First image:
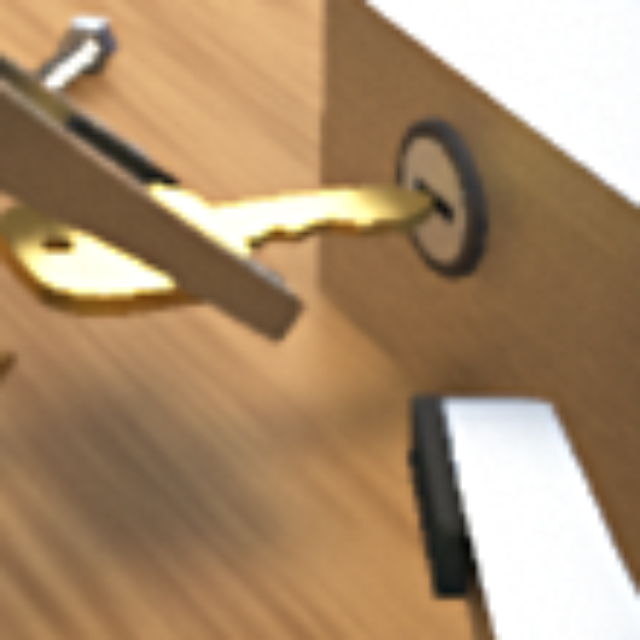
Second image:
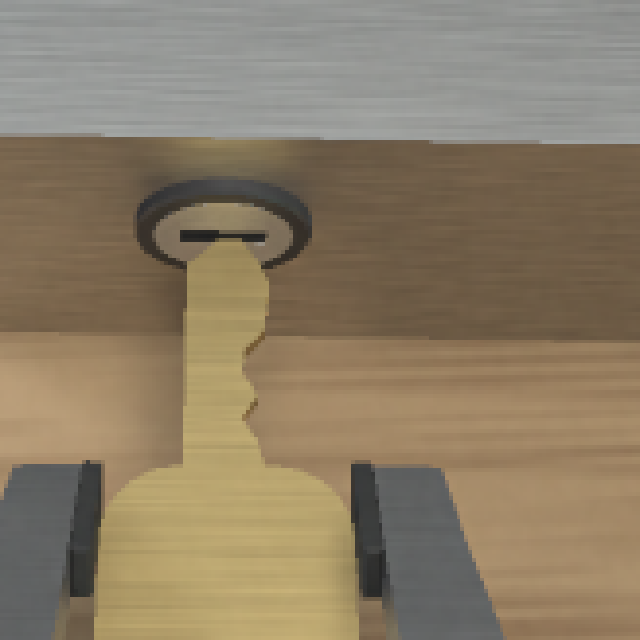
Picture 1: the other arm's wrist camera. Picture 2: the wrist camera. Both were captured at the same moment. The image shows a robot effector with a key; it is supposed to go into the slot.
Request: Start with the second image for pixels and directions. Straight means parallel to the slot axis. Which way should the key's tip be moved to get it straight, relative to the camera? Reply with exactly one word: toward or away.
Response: toward
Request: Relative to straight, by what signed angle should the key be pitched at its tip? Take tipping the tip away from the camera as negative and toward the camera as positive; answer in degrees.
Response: +3.4°
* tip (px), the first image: (427, 204)
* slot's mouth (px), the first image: (433, 200)
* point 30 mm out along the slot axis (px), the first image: (198, 248)
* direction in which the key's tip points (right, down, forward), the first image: [0.91, -0.11, 0.39]
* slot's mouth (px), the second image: (223, 236)
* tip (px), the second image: (229, 245)
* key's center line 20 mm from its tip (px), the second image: (227, 414)
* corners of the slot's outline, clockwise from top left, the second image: (179, 230), (266, 231), (266, 242), (180, 241)
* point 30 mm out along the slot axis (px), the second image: (219, 501)
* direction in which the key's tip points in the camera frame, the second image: [0.00, -0.85, 0.53]
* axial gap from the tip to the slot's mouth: 1.1 mm
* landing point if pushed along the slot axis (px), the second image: (229, 236)
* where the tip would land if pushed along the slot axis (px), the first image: (436, 202)
